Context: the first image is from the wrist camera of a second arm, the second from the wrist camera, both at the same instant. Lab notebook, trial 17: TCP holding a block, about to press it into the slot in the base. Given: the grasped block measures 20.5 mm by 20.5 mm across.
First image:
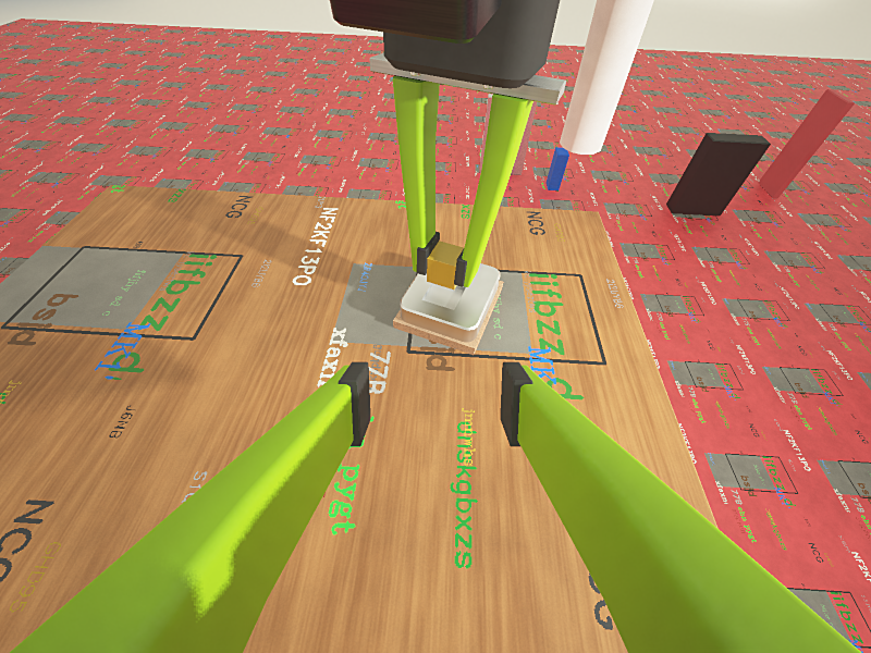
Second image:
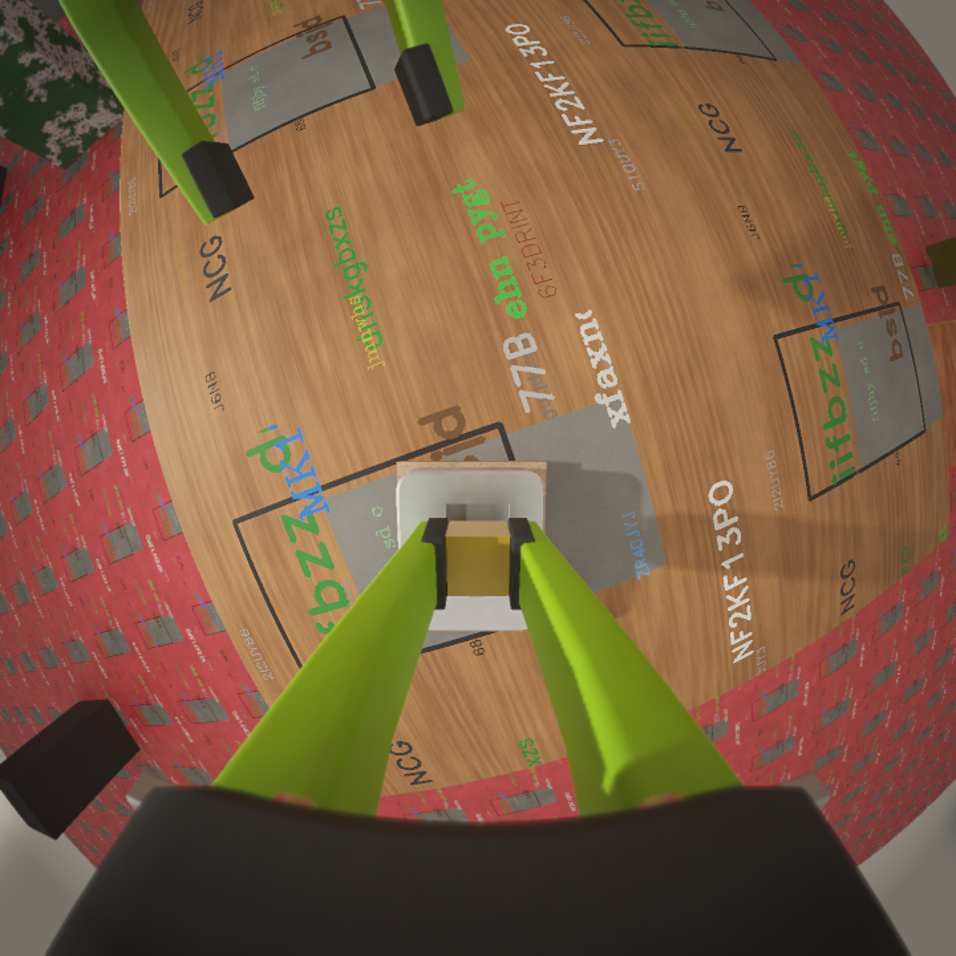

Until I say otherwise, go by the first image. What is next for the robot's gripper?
It's lined up and straight, so guide it straight in.
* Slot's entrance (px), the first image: (444, 293)
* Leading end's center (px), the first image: (445, 276)
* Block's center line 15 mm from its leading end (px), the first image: (446, 260)
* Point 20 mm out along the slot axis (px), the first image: (445, 273)
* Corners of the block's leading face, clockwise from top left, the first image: (437, 264), (464, 271), (454, 290), (426, 281)
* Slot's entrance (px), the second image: (477, 534)
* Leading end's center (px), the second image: (477, 548)
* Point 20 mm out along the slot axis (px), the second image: (477, 548)
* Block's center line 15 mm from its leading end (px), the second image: (478, 561)
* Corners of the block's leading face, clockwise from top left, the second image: (449, 521), (506, 521), (505, 574), (450, 574)
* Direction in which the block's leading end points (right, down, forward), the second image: [0.00, -0.12, 0.99]
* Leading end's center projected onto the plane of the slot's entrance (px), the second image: (477, 536)
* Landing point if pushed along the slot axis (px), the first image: (444, 292)
